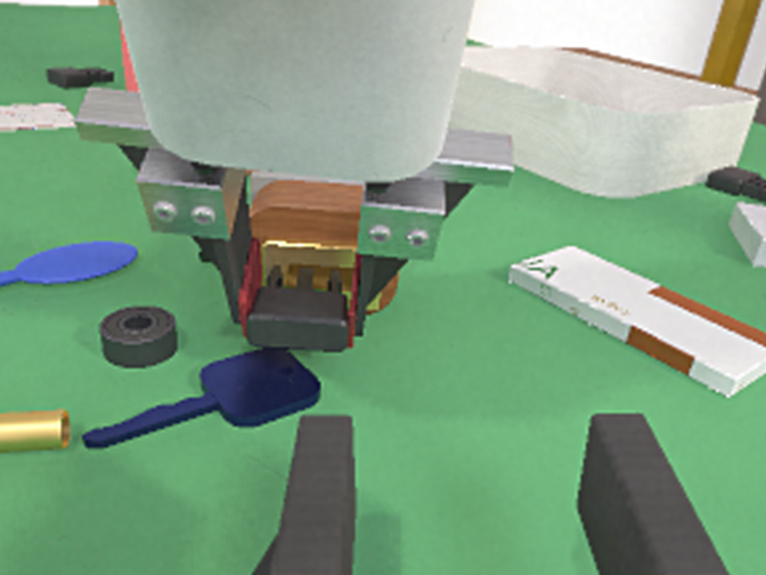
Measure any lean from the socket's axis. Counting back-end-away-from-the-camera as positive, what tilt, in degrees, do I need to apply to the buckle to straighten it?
3 degrees

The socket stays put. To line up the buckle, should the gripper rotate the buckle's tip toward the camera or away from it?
Rotate the tip 3° toward the camera.

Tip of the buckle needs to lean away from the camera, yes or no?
No

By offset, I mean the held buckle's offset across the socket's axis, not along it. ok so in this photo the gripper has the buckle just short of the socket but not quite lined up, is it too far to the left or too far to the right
too far to the left

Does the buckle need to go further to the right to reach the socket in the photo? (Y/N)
Y

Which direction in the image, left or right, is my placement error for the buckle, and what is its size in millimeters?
Left, 5 mm
